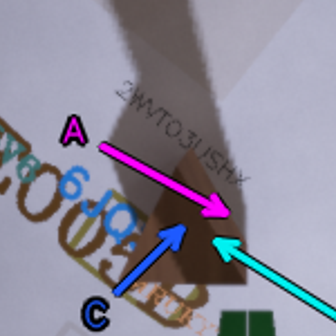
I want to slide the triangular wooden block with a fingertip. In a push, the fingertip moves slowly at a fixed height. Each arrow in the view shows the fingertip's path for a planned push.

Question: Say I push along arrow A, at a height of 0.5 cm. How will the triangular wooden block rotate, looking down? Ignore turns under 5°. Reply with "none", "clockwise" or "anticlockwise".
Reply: clockwise
